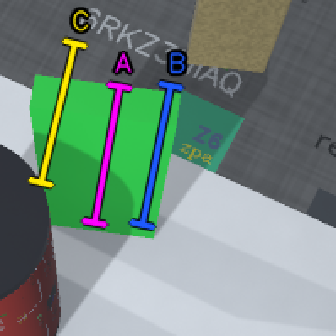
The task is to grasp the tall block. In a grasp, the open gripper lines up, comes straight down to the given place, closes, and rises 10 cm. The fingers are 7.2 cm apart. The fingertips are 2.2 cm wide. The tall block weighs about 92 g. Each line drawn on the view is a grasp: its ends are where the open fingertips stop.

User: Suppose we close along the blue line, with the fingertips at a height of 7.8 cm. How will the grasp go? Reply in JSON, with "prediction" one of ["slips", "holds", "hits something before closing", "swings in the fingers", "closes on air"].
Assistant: {"prediction": "holds"}
